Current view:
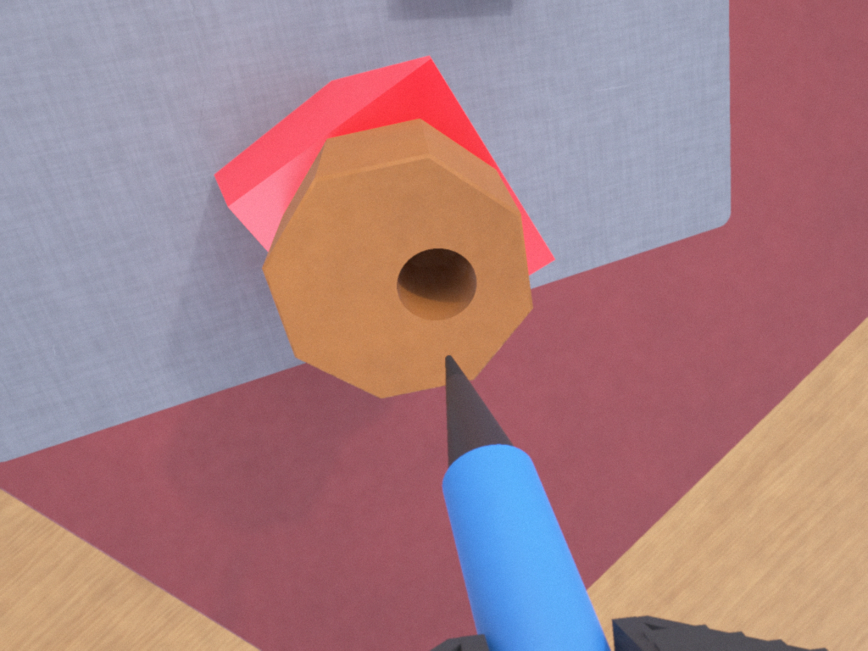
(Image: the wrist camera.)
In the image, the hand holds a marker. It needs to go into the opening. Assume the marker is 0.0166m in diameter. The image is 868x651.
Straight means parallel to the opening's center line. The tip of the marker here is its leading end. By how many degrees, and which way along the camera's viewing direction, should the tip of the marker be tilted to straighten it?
5° away from the camera
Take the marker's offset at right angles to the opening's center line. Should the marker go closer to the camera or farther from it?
Closer
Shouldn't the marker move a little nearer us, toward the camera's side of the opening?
Yes
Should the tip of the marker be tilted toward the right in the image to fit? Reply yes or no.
yes
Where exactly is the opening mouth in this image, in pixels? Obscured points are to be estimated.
x=437, y=285
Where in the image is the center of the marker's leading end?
x=448, y=358
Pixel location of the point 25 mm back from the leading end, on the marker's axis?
x=474, y=435
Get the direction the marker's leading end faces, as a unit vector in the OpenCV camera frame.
[-0.17, -0.55, 0.82]
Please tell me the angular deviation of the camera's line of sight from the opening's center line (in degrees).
27
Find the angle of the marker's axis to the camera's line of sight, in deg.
38
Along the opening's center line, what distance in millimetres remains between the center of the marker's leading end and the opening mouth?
24.2 mm
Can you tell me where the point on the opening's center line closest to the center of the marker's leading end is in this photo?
x=445, y=334
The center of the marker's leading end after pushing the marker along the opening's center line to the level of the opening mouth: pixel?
x=439, y=306
